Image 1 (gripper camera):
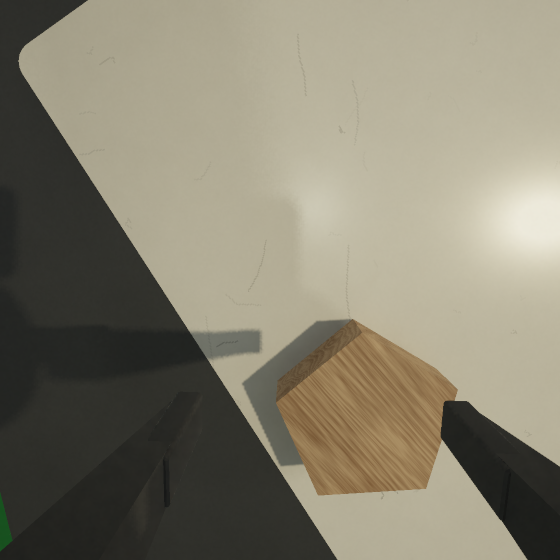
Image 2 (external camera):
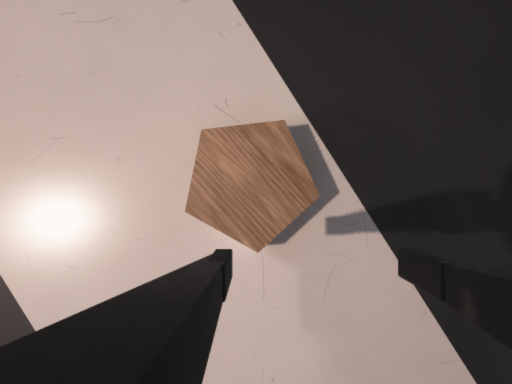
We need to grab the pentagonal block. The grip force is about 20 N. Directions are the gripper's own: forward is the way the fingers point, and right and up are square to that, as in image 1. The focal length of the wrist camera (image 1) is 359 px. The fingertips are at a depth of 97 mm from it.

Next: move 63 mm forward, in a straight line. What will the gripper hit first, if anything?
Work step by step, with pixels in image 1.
Path of the gripper's tip: [321, 415] to [308, 341]
Height above the table: 79 mm to 16 mm
After 56 mm, a finger hits the pentagonal block at [387, 360].
Answer: The pentagonal block
